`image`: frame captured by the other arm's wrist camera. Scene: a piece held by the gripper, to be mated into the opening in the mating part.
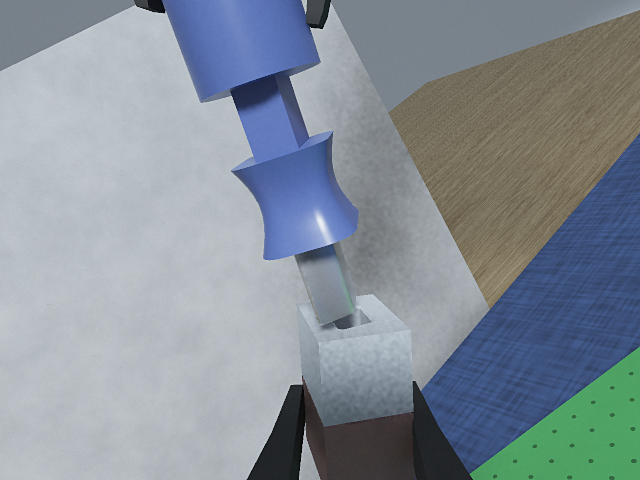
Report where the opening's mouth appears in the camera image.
(348, 315)

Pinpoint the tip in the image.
(338, 307)

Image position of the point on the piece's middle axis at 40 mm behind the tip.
(260, 79)

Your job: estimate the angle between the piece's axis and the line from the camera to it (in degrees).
68.6°

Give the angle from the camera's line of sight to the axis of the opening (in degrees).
70.7°

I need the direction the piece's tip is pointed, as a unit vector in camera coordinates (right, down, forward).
[0.31, 0.92, 0.24]

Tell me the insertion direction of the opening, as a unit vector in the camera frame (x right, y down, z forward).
[0.06, 0.98, 0.20]

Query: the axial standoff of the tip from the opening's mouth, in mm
3.5 mm

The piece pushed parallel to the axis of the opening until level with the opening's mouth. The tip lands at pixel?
(339, 326)

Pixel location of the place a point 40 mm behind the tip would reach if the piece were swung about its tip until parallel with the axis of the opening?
(325, 67)

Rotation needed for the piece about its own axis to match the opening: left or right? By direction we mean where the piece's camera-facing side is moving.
Right

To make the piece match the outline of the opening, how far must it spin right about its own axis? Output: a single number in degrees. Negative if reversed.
18.0

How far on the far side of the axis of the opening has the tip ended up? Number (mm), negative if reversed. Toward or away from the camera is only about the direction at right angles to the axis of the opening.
-5.5

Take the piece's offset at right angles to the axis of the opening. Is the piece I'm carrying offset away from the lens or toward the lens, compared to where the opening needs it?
It's offset toward the lens.

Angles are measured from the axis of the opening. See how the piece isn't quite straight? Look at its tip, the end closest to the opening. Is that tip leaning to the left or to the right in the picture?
Right

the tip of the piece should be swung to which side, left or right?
left

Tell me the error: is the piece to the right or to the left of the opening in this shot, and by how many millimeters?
To the left, 1.7 millimeters

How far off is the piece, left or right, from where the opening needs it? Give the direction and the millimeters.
1.7 mm left

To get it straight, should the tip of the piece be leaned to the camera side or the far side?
Lean it 3.9° to the camera side.

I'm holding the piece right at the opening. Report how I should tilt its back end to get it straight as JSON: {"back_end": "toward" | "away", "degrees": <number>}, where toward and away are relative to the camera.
{"back_end": "away", "degrees": 3.9}

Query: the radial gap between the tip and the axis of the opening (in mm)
5.8 mm
